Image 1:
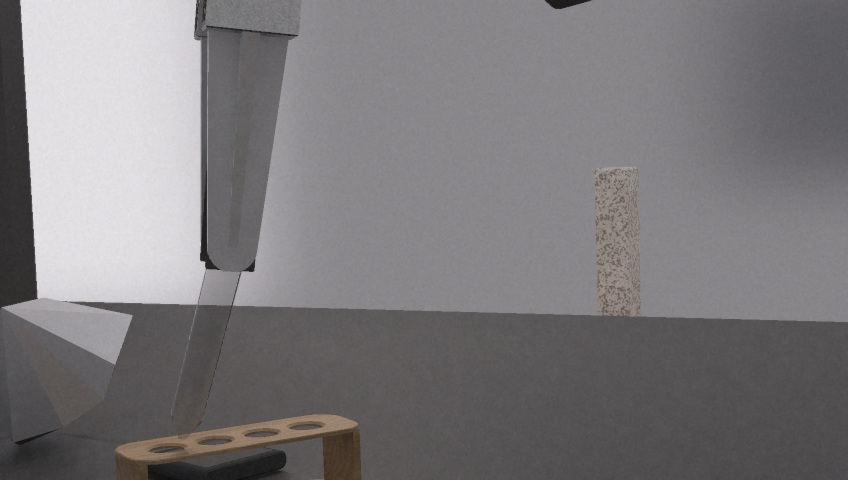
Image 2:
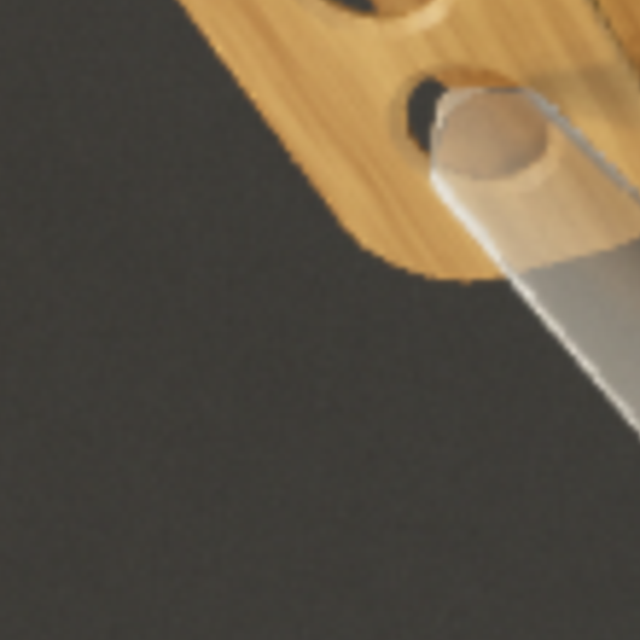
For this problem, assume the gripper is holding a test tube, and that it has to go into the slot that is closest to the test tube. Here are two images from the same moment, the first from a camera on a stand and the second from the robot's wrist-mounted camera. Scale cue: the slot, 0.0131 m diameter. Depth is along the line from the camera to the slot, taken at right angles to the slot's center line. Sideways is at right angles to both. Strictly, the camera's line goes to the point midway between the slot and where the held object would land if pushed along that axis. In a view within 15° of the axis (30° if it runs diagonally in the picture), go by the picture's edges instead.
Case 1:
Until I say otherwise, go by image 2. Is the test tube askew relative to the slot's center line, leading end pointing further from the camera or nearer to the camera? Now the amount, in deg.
24° further
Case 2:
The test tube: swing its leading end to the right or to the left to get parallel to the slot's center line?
Right
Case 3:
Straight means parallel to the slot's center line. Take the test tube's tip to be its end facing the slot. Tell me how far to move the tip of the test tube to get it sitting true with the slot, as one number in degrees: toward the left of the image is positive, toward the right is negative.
-25°
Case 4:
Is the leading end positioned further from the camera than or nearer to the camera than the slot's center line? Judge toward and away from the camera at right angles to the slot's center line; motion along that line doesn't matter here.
Nearer
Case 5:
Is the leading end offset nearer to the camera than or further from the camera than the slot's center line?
Nearer
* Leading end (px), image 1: [182, 436]
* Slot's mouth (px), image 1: [166, 447]
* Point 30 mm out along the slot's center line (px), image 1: [162, 368]
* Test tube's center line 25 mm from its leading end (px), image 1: [194, 387]
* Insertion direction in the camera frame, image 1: [0.03, 1.00, 0.09]
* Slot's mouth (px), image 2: [476, 131]
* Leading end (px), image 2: [455, 105]
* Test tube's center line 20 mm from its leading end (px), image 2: [540, 197]
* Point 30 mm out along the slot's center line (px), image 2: [407, 368]
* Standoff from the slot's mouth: 0.004 m
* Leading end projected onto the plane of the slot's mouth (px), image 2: [462, 78]
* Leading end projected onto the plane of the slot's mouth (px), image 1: [182, 446]
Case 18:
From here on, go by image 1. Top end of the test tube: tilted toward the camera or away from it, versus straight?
Toward
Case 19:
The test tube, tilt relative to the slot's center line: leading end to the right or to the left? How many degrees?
12° left
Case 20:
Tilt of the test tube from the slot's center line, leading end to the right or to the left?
Left
